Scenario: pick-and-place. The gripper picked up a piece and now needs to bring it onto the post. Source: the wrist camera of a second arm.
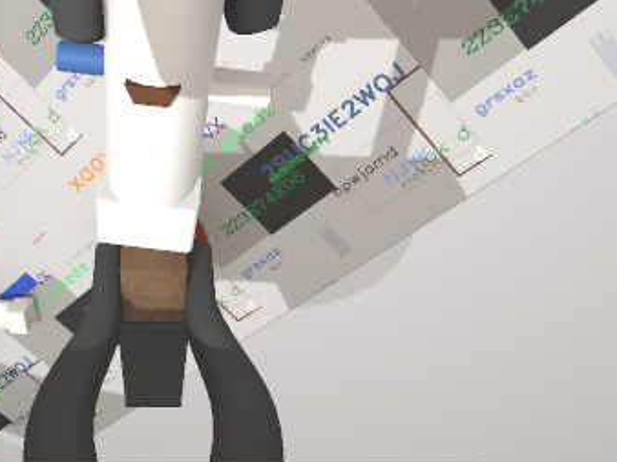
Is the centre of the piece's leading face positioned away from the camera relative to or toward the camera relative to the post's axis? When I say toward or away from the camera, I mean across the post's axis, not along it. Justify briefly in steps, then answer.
Leading end at [149, 212], post at [153, 243]
Gap along the axis ≈ 9.3 mm
Pushed straight on, it lands at [150, 237]
Its miss has a component of 6.1 px away from the camera
Scale that way ≈ 3.44 px/mm
Offset = 6.1 / 3.44 = 1.8 mm
Final answer: away
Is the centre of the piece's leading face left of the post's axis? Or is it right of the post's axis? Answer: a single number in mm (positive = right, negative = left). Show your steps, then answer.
Leading end at [149, 212], post at [153, 243]
Gap along the axis ≈ 9.3 mm
Pushed straight on, it lands at [150, 237]
Its miss has a component of 3.3 px left
Scale that way ≈ 4.24 px/mm
Offset = 3.3 / 4.24 = 0.8 mm
Final answer: -0.8
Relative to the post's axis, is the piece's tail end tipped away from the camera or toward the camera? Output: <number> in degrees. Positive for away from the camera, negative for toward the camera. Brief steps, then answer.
Leading end at [149, 212]
30 mm back along its center line: [156, 105]
If it were straight, that would be at [149, 109]
The difference has a component of 3.5 px away from the camera
At about 3.61 px/mm, that's 3.5 / 3.61 = 1.0 mm
Its tail end leans asin(1.0 / 30) = 2° that way, so its leading end points toward the camera
Final answer: +2
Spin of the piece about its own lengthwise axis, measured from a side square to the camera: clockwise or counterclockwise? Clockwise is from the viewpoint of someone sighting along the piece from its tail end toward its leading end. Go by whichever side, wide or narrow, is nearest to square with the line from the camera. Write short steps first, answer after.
Across its leading end, its midline runs from [105, 207] to [194, 217]
Square to the camera, that would run from [104, 209] to [194, 215]
So it's rolled about 4° clockwise
Final answer: clockwise
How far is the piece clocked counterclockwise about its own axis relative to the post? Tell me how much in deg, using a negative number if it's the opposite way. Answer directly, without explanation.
-7
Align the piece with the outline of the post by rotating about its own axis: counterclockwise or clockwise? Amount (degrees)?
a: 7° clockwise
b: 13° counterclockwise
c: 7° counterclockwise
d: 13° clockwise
c
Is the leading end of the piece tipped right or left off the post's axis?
left
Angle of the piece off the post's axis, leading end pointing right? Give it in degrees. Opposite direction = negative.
-3
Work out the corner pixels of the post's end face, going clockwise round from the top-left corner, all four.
[122, 218], [184, 218], [186, 270], [119, 270]
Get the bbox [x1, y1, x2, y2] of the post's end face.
[119, 218, 186, 270]
